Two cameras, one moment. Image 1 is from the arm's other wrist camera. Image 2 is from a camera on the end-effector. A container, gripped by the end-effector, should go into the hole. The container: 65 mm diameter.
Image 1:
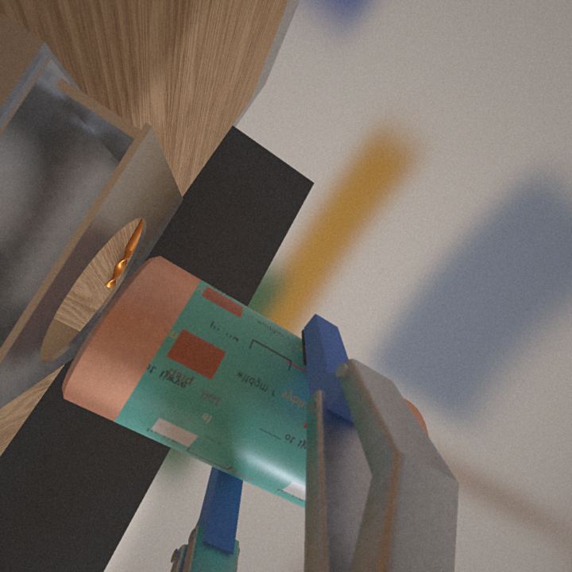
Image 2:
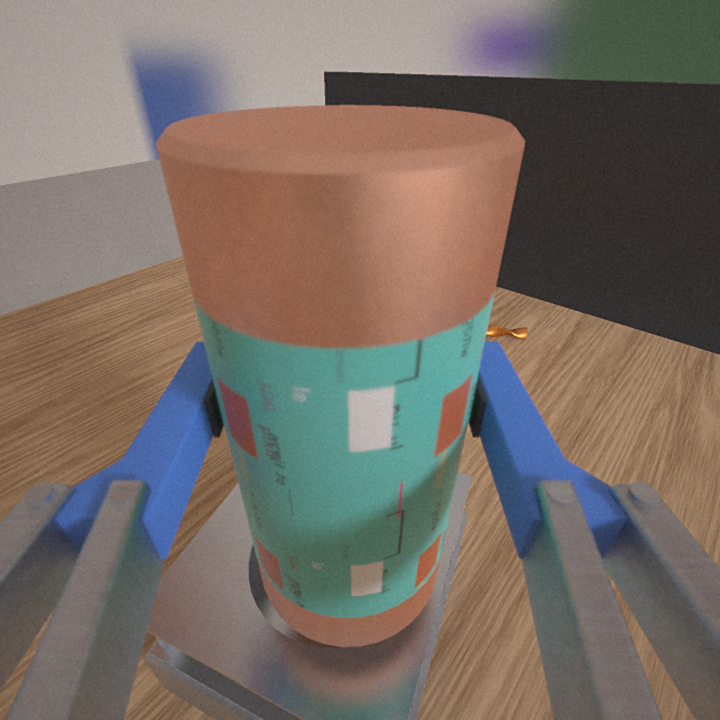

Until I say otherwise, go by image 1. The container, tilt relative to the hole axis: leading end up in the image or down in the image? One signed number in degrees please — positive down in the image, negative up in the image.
0

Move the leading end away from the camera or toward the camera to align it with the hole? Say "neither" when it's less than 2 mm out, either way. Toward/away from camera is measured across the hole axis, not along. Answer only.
neither

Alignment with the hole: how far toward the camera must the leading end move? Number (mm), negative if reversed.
-1.3

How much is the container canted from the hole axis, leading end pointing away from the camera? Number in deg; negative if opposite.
0
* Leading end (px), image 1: [113, 321]
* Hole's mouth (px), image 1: [100, 288]
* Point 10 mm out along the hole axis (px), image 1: [122, 300]
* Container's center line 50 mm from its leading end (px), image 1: [219, 376]
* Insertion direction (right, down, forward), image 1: [-0.83, -0.51, -0.21]
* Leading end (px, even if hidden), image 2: [349, 551]
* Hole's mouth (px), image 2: [334, 552]
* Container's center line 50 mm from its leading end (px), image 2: [348, 460]
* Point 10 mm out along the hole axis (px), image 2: [333, 538]
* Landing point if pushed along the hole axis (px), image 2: [349, 568]
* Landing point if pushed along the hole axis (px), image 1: [86, 306]
